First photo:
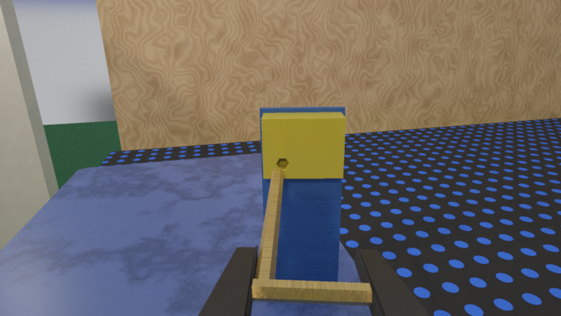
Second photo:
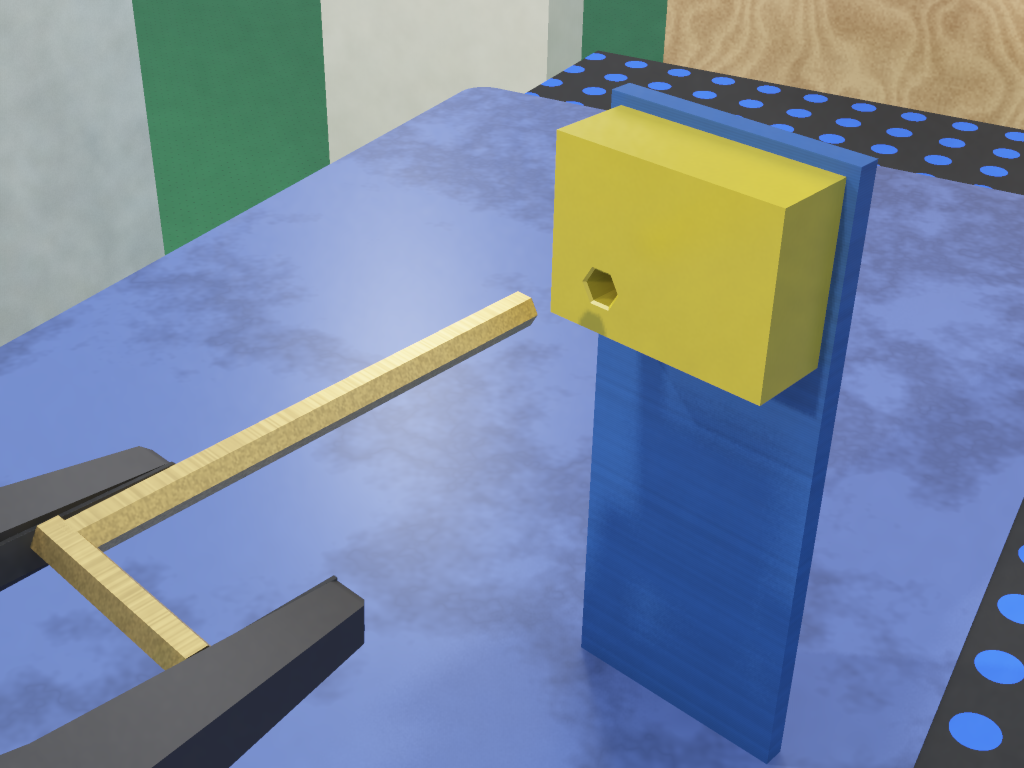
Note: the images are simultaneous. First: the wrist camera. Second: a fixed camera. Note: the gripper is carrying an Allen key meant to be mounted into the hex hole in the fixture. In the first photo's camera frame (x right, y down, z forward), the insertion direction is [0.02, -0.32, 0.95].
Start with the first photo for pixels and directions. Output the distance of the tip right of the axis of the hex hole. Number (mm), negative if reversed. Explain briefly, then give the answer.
Tip at [278, 171], hex hole at [282, 164]
Gap along the axis ≈ 16.3 mm
Pushed straight in, it lands at [279, 161]
Its miss has a component of 3.9 px left
Scale that way ≈ 1.83 px/mm
Offset = 3.9 / 1.83 = 2.1 mm
Answer: -2.1
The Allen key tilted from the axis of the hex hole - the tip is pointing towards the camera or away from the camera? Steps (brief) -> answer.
If it were straight, the Allen key would be seen about 21° from end-on
It's seen about 23° from end-on
Its back end leans 23 - 21 = 2° away from the camera, so its tip points towards the camera
Answer: Towards
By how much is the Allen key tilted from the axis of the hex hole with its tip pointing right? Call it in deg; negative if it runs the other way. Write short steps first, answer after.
Tip at [278, 171]
50 mm back along its center line: [271, 225]
If it were straight, that would be at [273, 221]
The difference has a component of 2.2 px left
At about 2.75 px/mm, that's 2.2 / 2.75 = 0.8 mm
Its back end leans asin(0.8 / 50) = 1° that way, so its tip points right
Answer: 1
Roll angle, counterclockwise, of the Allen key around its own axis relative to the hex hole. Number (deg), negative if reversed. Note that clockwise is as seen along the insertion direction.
-2
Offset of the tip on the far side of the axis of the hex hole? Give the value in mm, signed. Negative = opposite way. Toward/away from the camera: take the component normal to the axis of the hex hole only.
-1.7
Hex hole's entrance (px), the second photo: [600, 288]
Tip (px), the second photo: [525, 307]
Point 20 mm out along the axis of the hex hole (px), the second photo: [519, 329]
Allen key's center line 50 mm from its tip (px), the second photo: [275, 437]
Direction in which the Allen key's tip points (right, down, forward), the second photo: [0.70, -0.39, 0.60]
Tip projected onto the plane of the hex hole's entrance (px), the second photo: [591, 275]
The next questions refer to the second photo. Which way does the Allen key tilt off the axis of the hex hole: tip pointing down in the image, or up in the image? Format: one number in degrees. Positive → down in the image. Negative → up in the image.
-1
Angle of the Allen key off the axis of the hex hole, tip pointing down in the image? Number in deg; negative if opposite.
-1
